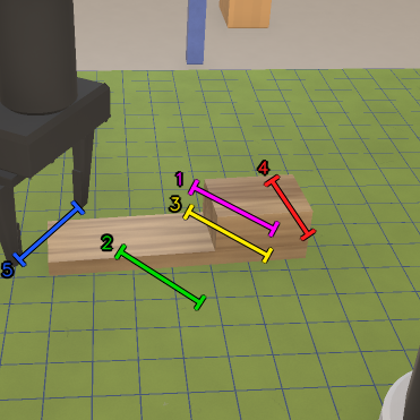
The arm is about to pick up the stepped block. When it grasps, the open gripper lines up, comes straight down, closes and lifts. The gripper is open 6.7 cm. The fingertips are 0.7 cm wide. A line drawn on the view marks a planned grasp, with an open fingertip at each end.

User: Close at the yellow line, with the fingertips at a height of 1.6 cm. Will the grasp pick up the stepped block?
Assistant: No.
